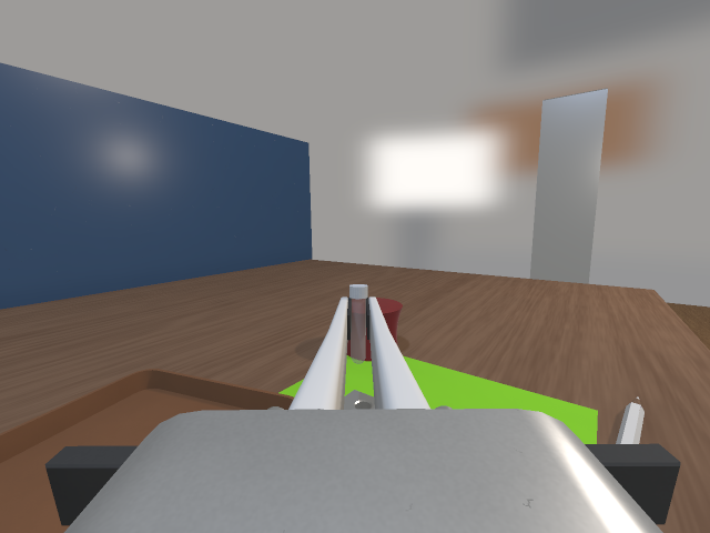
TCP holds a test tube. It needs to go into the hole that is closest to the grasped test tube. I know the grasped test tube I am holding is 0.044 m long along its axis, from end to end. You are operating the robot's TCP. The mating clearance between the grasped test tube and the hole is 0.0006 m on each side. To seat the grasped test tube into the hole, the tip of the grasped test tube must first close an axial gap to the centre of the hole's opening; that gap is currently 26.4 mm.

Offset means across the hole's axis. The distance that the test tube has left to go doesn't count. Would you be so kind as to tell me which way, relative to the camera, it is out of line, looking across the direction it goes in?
Toward the camera
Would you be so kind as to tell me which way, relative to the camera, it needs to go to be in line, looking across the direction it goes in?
Away from the camera
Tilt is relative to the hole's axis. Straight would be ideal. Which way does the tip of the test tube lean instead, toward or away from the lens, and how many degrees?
Toward the lens, 3°
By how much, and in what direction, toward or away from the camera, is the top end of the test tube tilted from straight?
3° away from the camera
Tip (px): (358, 363)
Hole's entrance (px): (363, 405)
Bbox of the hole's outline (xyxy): [355, 400, 371, 409]
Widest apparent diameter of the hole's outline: 16 px
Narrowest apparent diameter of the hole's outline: 9 px
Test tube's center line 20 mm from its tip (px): (358, 328)
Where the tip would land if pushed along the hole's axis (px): (358, 406)
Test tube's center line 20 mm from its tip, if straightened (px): (358, 328)
